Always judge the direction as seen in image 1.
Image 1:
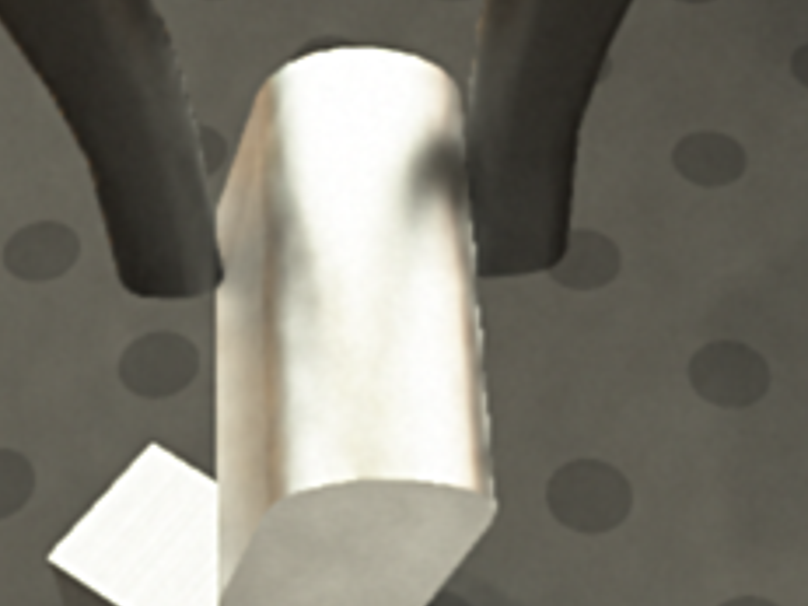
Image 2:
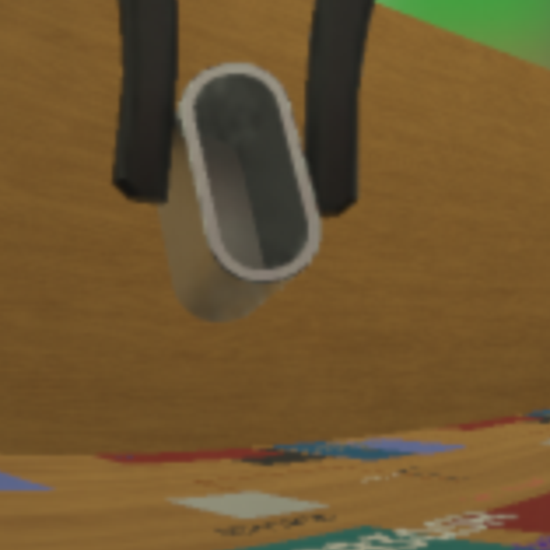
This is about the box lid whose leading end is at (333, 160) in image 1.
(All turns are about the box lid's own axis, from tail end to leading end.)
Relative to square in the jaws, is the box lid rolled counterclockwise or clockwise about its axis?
Clockwise
